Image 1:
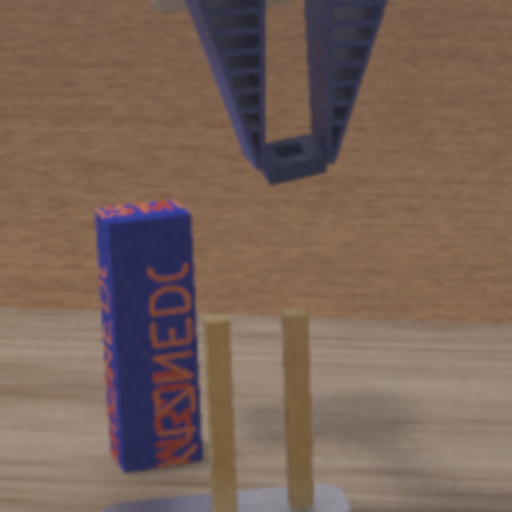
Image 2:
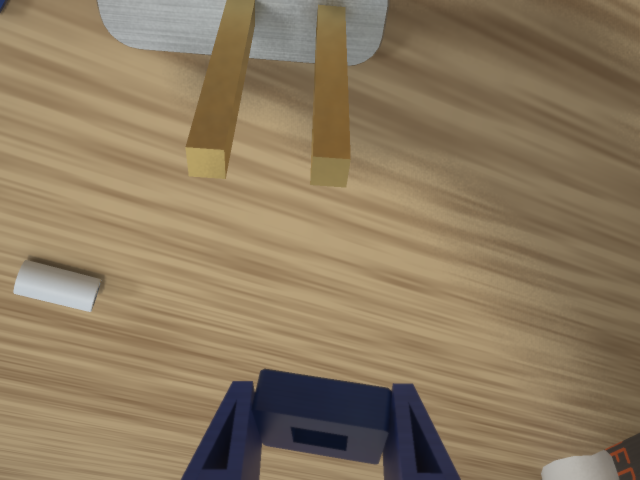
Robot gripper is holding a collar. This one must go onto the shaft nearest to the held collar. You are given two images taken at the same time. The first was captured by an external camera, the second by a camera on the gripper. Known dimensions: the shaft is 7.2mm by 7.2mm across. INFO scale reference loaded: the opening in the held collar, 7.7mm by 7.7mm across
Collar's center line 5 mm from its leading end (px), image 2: (320, 434)
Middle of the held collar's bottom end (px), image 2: (325, 399)
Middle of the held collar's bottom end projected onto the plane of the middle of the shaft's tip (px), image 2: (327, 185)
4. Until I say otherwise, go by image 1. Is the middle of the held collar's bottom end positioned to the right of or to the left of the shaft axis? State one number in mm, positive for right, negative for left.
0.3
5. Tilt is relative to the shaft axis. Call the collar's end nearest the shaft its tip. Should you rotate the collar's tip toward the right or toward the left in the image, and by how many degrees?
Toward the left, 6°
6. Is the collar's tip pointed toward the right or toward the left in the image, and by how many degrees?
Toward the right, 6°
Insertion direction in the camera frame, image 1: [0.01, 0.93, 0.37]
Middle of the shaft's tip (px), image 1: (294, 312)
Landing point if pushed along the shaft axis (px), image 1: (296, 315)
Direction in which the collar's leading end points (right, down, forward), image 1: [0.11, 0.84, 0.53]
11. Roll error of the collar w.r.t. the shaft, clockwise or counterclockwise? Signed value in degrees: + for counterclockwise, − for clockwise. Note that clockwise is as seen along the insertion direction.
5
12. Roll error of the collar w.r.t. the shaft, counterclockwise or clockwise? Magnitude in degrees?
5° counterclockwise
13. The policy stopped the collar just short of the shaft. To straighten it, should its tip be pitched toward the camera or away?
Its tip should be pitched toward the camera.
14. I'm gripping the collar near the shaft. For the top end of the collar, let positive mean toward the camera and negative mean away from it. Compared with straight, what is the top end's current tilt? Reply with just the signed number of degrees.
10
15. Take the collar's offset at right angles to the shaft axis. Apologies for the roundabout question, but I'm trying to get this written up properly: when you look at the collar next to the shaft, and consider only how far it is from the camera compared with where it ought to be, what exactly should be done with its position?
Move it farther from the camera
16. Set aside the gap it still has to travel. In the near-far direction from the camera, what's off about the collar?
It's too near the camera.
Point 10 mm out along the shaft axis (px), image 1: (294, 280)
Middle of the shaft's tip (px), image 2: (329, 172)
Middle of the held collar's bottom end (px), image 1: (291, 168)
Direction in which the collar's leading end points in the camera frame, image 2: [0.16, -0.82, 0.55]
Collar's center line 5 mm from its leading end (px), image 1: (289, 152)
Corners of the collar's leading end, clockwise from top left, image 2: (259, 366), (393, 387), (382, 427), (270, 409)
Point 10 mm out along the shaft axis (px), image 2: (329, 208)
